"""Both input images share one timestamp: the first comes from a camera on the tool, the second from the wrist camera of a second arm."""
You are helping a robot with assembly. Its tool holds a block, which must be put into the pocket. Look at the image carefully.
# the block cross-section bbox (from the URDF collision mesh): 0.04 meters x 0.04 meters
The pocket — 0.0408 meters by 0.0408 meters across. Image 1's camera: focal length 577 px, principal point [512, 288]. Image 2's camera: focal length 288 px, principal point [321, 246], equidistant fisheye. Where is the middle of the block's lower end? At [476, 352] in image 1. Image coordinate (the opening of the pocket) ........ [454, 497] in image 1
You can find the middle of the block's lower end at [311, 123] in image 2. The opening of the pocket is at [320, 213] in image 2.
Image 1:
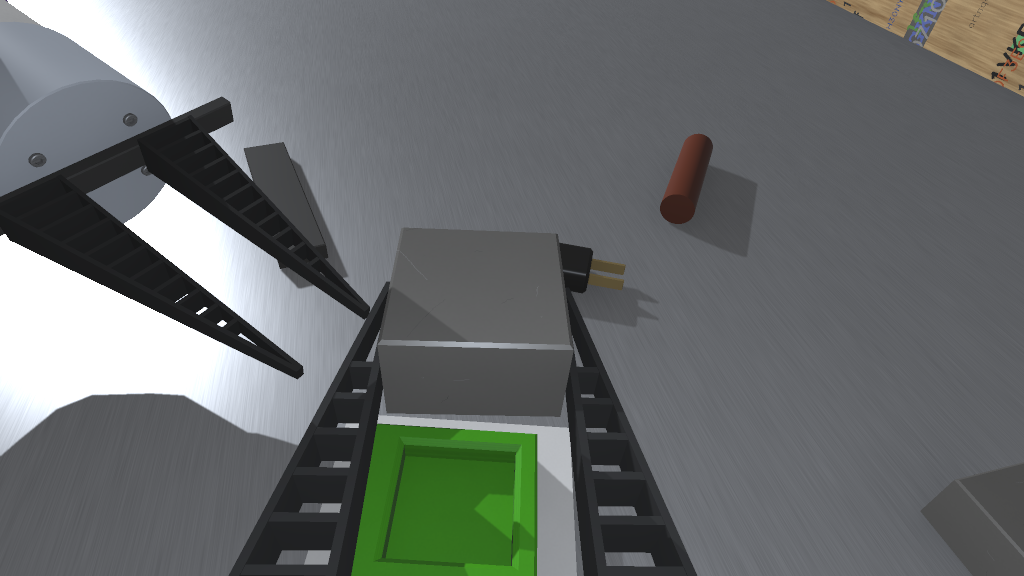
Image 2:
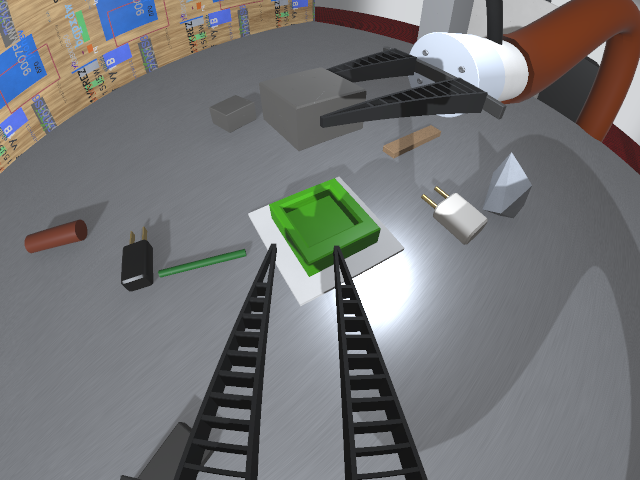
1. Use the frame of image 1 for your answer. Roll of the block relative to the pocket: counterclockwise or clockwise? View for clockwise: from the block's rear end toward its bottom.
Counterclockwise

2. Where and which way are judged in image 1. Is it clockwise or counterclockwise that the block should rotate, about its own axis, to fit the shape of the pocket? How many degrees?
Clockwise, 3.2 deg

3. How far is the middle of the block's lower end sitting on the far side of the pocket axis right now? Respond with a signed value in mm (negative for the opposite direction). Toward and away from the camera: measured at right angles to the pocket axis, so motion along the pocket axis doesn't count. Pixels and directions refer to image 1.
1.7

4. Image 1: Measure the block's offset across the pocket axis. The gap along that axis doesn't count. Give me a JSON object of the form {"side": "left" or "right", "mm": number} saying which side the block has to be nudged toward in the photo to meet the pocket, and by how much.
{"side": "left", "mm": 5.9}

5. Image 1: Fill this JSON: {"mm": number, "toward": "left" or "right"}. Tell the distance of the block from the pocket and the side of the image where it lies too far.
{"mm": 5.9, "toward": "right"}

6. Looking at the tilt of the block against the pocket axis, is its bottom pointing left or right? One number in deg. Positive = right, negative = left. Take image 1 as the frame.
0.0

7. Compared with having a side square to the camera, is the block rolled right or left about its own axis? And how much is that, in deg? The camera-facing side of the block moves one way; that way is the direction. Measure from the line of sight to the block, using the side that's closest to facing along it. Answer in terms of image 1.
0.0 deg
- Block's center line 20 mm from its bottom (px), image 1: [478, 295]
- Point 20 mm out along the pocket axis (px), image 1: [453, 465]
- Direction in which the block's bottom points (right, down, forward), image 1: [-0.06, 0.74, 0.67]
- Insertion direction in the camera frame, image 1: [-0.06, 0.74, 0.67]
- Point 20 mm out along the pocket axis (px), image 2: [320, 193]
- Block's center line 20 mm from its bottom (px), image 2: [310, 91]
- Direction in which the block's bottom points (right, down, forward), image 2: [0.00, 0.58, 0.82]
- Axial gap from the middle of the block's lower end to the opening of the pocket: 71.3 mm
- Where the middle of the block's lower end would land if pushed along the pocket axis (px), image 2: [313, 209]
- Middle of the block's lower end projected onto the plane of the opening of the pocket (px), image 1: [471, 492]

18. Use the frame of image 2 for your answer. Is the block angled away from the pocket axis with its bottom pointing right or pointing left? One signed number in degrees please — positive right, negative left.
0.0

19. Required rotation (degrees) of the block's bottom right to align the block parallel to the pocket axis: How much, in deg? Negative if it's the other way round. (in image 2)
0.0
